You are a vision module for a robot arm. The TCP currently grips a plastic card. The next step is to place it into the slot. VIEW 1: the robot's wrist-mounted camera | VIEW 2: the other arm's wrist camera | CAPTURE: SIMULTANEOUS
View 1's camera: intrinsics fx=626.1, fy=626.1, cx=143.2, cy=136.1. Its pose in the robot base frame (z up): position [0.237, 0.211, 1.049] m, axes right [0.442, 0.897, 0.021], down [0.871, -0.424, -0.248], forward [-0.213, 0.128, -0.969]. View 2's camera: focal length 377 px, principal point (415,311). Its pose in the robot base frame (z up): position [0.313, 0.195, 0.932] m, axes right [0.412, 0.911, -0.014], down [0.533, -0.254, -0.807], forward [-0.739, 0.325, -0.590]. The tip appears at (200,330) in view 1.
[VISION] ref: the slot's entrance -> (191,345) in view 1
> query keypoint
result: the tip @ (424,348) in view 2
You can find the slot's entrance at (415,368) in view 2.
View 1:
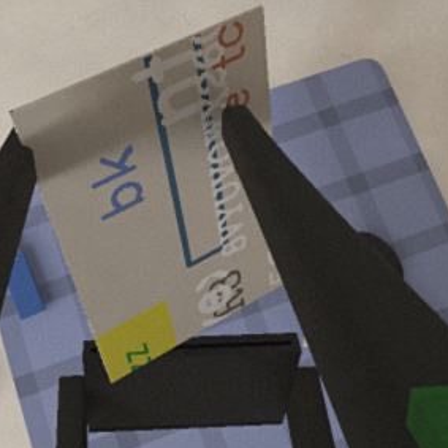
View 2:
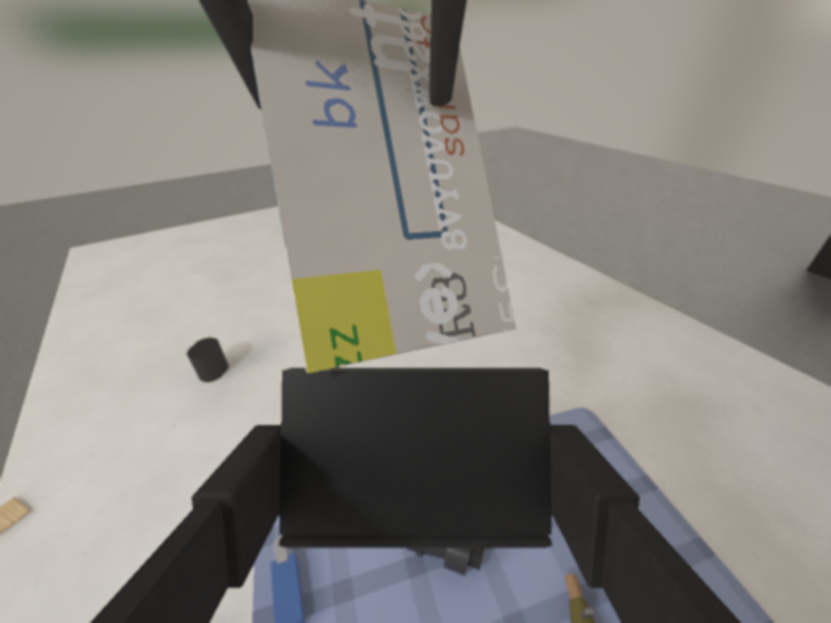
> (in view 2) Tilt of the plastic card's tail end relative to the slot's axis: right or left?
Left
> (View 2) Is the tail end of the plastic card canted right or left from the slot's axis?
Left
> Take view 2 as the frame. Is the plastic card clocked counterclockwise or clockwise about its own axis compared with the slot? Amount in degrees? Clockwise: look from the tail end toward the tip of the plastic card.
25° counterclockwise
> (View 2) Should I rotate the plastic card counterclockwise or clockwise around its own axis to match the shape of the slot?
Clockwise
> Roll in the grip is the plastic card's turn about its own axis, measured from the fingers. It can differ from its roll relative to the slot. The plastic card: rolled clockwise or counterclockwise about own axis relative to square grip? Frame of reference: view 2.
Counterclockwise
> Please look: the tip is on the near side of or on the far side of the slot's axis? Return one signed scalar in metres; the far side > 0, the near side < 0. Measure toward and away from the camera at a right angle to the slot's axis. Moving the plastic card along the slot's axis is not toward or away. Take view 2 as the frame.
0.0014
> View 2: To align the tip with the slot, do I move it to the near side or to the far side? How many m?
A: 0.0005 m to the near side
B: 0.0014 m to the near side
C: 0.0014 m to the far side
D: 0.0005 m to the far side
B
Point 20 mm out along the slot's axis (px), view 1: (196,298)
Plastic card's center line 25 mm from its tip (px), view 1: (187,269)
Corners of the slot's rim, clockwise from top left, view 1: (94,347), (287,339), (288,344), (94,351)
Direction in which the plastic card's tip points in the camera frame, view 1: [0.18, 0.78, 0.59]
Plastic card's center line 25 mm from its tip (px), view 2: (405,244)
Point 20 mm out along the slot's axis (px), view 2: (415,281)
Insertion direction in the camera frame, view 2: [0.00, 1.00, -0.05]
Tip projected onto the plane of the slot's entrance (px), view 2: (424,368)
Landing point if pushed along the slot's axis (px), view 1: (199,341)
